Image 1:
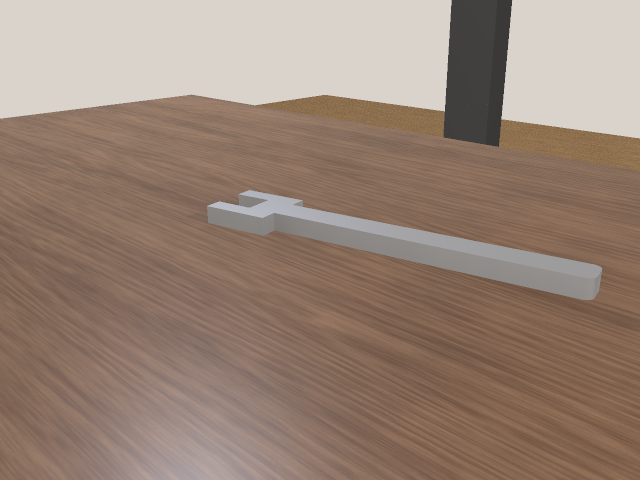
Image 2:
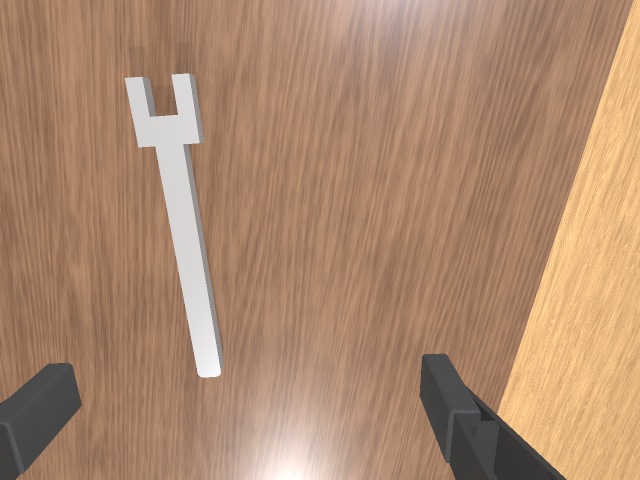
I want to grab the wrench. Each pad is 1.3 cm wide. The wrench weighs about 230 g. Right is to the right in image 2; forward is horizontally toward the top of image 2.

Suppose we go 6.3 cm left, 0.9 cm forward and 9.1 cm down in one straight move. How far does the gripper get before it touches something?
All the way
